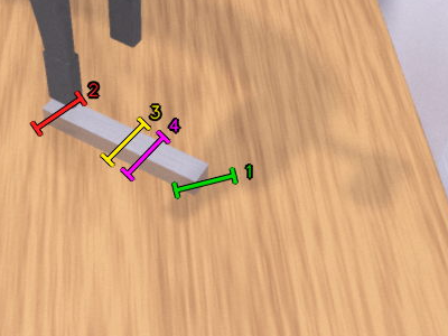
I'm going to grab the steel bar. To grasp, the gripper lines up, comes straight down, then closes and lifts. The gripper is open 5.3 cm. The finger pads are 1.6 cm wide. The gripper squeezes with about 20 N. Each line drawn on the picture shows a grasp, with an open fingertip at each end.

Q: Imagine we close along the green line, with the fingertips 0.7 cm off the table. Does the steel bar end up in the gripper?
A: No.
